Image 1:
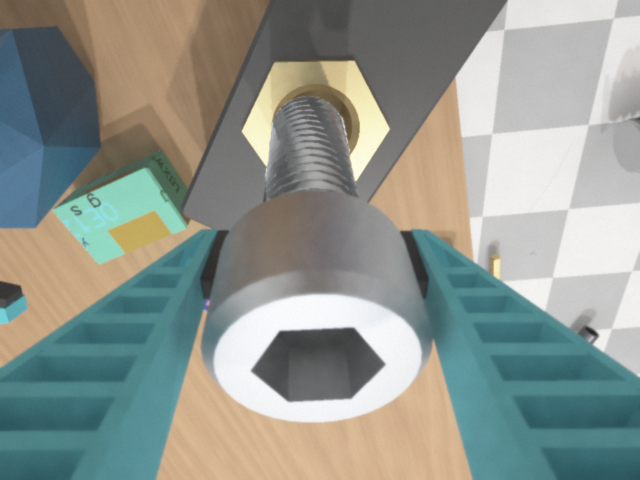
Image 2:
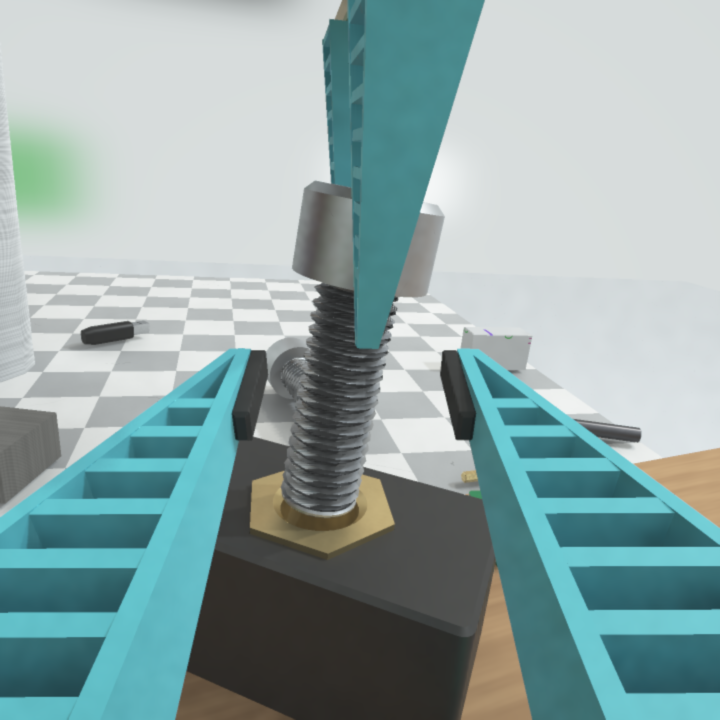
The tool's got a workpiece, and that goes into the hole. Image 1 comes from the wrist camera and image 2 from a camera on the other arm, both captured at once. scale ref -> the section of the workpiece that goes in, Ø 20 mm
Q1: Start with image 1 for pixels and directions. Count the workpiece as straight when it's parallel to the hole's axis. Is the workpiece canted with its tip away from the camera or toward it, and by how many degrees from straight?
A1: Tip toward the camera, 6°

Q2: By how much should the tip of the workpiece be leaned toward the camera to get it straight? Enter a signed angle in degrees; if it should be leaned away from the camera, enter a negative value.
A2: -6°

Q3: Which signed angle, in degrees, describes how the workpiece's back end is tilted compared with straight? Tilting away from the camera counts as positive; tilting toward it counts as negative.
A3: +6°

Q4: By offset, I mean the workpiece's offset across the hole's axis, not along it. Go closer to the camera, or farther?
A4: Farther.

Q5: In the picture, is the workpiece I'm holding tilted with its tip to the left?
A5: Yes

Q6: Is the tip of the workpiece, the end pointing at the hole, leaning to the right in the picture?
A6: No

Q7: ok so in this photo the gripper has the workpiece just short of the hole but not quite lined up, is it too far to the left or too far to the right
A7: too far to the left
